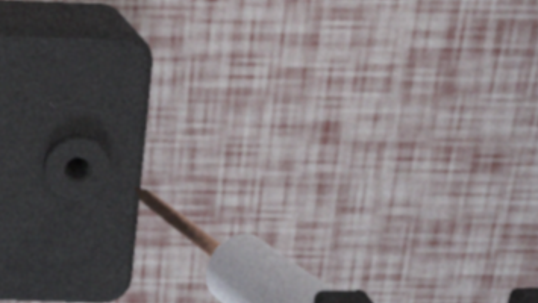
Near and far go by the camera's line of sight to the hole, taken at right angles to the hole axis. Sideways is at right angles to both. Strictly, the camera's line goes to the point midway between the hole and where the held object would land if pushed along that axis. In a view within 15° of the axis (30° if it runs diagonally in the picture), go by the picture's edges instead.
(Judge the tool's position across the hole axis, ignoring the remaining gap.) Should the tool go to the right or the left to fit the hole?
It should go to the left.
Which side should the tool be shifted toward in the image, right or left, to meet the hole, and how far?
Left, 9.0 mm
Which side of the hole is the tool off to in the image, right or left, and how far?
Right, 9.0 mm
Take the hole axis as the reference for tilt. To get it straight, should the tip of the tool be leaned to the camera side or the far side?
Lean it 7° to the far side.
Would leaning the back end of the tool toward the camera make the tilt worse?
No
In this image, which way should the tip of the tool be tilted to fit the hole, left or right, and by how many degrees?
Right, 18 degrees
